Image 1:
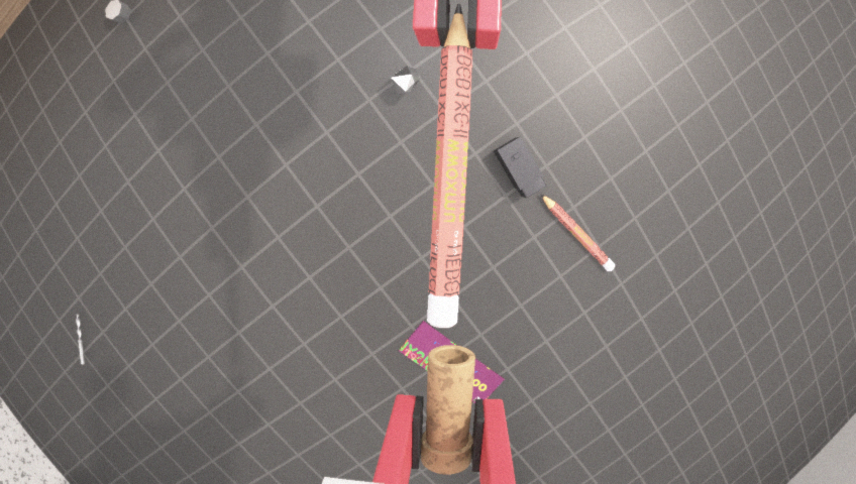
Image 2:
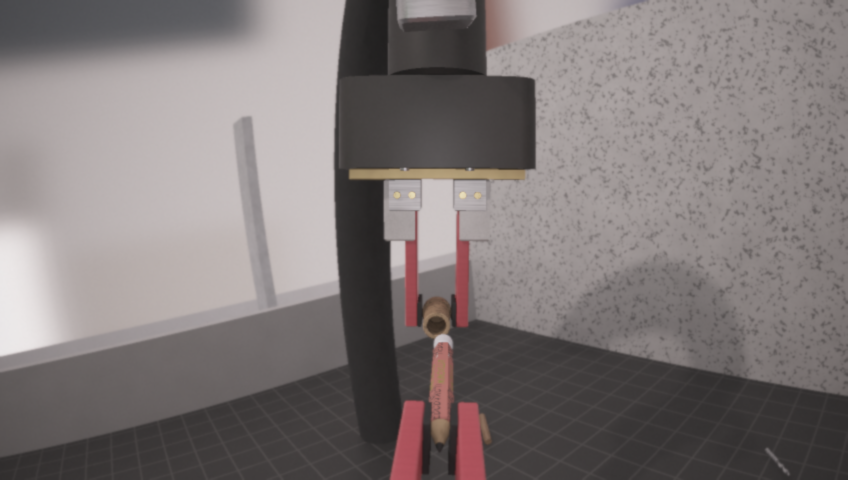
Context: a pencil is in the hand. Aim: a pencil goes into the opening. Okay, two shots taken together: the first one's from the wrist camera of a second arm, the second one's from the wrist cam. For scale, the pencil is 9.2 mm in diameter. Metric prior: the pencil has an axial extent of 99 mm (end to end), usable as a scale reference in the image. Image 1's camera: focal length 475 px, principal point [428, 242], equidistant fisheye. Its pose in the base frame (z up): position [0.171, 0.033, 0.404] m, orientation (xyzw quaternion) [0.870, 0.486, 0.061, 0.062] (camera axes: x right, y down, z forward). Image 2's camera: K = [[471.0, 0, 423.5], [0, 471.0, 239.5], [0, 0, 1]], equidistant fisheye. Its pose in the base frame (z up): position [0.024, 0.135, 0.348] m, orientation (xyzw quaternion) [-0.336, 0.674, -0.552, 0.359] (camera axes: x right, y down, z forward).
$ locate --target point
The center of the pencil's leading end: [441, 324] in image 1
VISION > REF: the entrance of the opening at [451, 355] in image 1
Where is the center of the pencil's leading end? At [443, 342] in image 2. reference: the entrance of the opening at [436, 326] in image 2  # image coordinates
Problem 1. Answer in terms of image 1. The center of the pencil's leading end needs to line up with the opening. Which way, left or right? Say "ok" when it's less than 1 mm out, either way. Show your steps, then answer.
Leading end at [441, 324], opening at [451, 355]
Gap along the axis ≈ 7.2 mm
Pushed straight in, it lands at [441, 344]
Its miss has a component of 11.2 px left
Scale that way ≈ 3.23 px/mm
Offset = 11.2 / 3.23 = 3.5 mm
Final answer: right
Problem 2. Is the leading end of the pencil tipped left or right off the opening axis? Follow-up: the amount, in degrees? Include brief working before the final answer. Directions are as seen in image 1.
Leading end at [441, 324]
50 mm back along its center line: [451, 161]
If it were straight, that would be at [447, 161]
The difference has a component of 3.7 px right
At about 3.45 px/mm, that's 3.7 / 3.45 = 1.1 mm
Its rear end leans asin(1.1 / 50) = 1° that way, so its leading end points left
Final answer: left, 1 deg
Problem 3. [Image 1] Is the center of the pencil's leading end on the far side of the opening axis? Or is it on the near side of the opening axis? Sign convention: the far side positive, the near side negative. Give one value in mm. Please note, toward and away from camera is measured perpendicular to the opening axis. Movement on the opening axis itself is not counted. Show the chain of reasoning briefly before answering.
Image 1: leading end at [441, 324], opening at [451, 355]
Image 2: leading end at [443, 342], opening at [436, 326]
Let g be the gap along the axis, d the offset away from image 1's camera, and s the offset to the right in image 1
s ≈ -3.5 mm
In image 1 it looks 9.6 mm out along the axis: 0.88 g + 0.47 d + 0.01 s = 9.6
In image 2 it looks 8.3 mm out along the axis: 0.23 g + 0.97 d + 0.02 s = 8.3
Solving: g = 7.3 mm, d = 6.9 mm
Final answer: +6.9
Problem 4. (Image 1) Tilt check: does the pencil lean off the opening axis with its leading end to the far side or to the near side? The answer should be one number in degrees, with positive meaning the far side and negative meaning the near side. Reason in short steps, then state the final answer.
If it were straight, the pencil would be seen about 66° from end-on
It's seen about 71° from end-on
Its rear end leans 71 - 66 = 5° to the far side, so its leading end points to the near side
Final answer: -5
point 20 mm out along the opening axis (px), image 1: [454, 294]
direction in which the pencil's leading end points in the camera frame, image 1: [-0.05, 0.99, 0.15]
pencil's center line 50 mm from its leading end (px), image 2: [441, 385]
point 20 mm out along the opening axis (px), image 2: [436, 335]
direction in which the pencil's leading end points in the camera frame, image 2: [0.05, -0.15, 0.99]
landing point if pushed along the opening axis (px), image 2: [443, 338]
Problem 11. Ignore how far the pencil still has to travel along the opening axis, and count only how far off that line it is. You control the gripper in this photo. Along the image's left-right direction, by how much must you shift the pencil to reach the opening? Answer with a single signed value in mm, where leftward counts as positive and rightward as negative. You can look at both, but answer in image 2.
+3.5 mm
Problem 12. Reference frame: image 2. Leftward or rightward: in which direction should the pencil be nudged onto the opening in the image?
Leftward
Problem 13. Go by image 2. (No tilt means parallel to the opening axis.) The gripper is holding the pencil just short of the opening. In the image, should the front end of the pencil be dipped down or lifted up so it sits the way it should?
down
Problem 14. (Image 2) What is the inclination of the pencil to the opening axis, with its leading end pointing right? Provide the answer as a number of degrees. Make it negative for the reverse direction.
+1
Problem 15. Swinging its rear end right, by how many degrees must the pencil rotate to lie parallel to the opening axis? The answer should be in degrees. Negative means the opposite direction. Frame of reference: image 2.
+1
